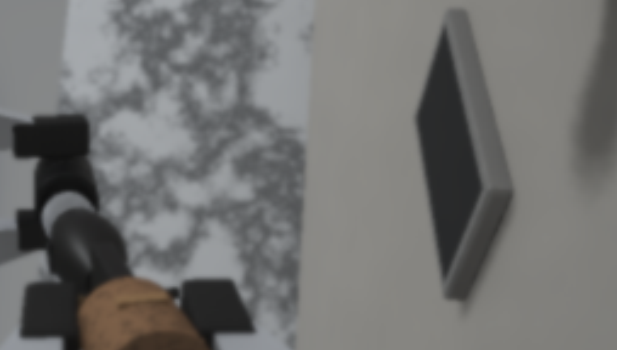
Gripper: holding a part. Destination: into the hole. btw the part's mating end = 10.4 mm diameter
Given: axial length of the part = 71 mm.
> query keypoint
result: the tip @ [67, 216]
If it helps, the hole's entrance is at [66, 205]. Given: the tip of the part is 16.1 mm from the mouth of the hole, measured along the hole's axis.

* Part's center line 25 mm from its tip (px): [91, 259]
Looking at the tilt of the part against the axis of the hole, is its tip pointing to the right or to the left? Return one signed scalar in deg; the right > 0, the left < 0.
-8
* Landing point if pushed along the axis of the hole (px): [65, 192]
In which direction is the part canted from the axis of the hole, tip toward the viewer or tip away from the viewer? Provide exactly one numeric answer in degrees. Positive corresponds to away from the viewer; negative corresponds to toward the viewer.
0
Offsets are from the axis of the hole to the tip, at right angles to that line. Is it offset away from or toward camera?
Toward
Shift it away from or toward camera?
Away
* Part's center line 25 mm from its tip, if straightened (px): [72, 262]
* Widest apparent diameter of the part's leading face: 49 px
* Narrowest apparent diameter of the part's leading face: 45 px
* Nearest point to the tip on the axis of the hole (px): [69, 229]
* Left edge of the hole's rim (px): [40, 207]
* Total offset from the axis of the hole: 2.9 mm
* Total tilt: 8°
